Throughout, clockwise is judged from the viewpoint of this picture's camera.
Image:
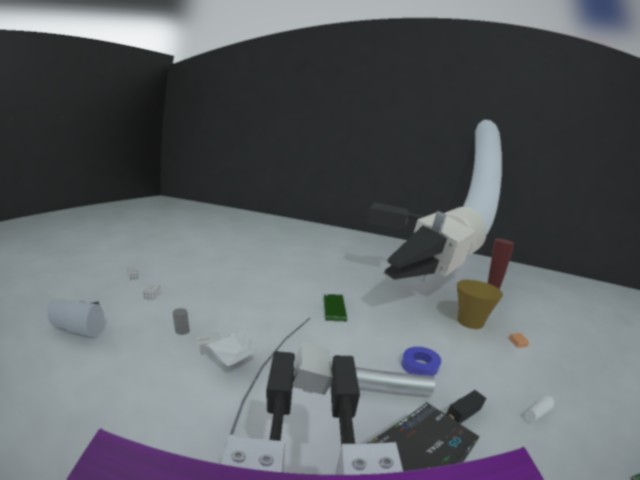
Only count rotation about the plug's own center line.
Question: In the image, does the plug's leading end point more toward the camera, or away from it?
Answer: Away
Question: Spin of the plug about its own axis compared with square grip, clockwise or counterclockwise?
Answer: Clockwise
